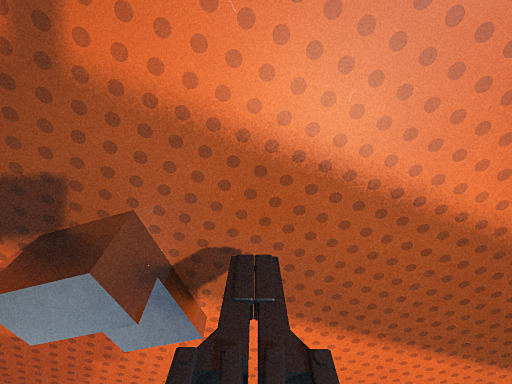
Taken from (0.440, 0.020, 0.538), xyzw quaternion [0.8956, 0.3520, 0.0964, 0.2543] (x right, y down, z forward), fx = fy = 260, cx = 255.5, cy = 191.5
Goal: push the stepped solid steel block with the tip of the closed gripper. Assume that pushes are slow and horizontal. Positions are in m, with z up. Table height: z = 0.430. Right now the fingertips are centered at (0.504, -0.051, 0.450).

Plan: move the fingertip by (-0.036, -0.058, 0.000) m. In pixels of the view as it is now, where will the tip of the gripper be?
(128, 288)

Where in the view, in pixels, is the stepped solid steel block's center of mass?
(110, 290)

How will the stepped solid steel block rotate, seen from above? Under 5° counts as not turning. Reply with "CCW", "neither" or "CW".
neither

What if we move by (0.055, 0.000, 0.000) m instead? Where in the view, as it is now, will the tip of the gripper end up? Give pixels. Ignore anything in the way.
(326, 312)

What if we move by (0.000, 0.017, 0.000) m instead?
(279, 246)

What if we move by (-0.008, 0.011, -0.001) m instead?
(256, 242)

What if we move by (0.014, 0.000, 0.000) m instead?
(274, 277)
